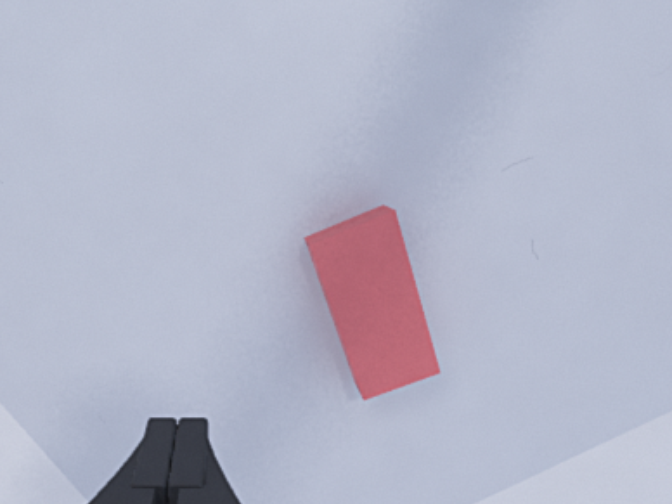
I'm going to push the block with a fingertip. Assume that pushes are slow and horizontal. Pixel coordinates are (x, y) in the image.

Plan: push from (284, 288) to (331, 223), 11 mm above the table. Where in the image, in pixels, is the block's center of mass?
(373, 306)

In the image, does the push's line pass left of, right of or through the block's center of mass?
Left of it

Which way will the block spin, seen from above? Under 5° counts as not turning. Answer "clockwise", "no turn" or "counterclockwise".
clockwise
